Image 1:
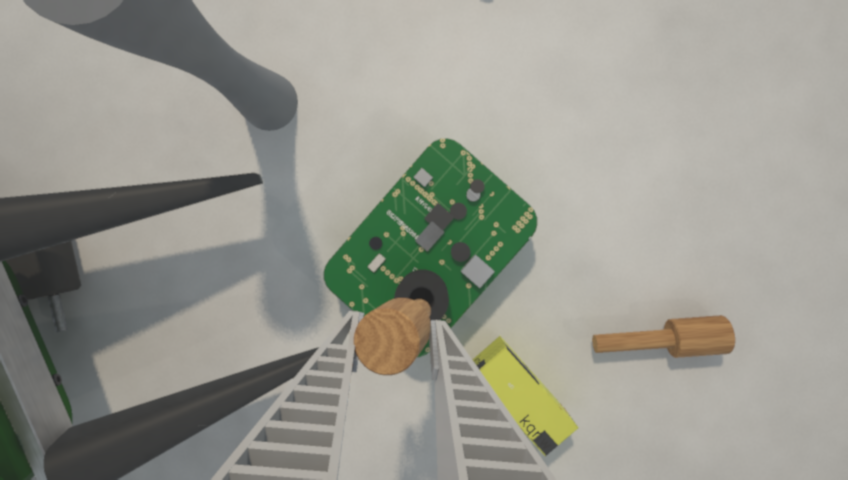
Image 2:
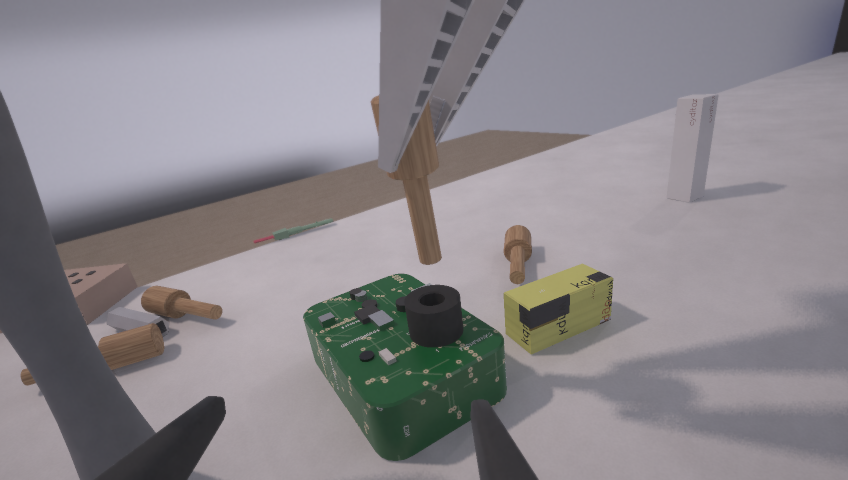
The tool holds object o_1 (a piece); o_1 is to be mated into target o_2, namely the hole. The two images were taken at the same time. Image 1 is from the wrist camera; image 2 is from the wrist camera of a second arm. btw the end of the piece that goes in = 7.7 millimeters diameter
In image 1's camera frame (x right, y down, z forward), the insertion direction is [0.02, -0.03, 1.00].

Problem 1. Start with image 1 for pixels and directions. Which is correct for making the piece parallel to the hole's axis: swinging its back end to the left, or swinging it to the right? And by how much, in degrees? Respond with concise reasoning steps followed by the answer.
Leading end at (419, 310)
50 mm back along its center line: (389, 339)
If it were straight, that would be at (413, 343)
The difference has a component of 24.0 px to the left
At about 4.08 px/mm, that's 24.0 / 4.08 = 5.9 mm
Its back end leans asin(5.9 / 50) = 7° that way, so its leading end points to the right
Answer: Right, 7°
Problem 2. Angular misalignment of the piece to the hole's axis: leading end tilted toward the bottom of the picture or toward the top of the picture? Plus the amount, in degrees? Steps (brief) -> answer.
Leading end at (419, 310)
50 mm back along its center line: (389, 339)
If it were straight, that would be at (413, 343)
The difference has a component of 4.2 px toward the top of the picture
At about 4.06 px/mm, that's 4.2 / 4.06 = 1.0 mm
Its back end leans asin(1.0 / 50) = 1° that way, so its leading end points toward the bottom of the picture
Answer: Down, 1°
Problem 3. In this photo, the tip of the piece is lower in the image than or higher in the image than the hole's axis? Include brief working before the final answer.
Leading end at (419, 310), hole at (421, 299)
Gap along the axis ≈ 15.9 mm
Pushed straight in, it lands at (420, 303)
Its miss has a component of 3.9 px toward the bottom of the picture
Scale that way ≈ 2.72 px/mm
Offset = 3.9 / 2.72 = 1.4 mm
Answer: Lower
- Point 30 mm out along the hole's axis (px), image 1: (418, 313)
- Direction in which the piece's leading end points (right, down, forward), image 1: [0.14, -0.01, 0.99]
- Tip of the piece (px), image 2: (430, 258)
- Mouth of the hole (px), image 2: (432, 298)
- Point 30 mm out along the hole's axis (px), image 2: (421, 219)
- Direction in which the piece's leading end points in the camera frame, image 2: [0.18, 0.85, 0.49]
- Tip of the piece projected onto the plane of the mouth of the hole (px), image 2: (435, 298)
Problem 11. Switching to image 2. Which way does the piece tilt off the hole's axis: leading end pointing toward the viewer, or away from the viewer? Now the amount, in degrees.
Away, 6°
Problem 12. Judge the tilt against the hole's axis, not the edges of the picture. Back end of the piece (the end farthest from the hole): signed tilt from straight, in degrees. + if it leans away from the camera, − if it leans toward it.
-6°
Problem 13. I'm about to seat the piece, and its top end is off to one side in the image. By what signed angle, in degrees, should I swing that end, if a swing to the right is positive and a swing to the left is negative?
3°
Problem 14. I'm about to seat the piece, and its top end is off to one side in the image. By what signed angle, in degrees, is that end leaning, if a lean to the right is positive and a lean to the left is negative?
-3°
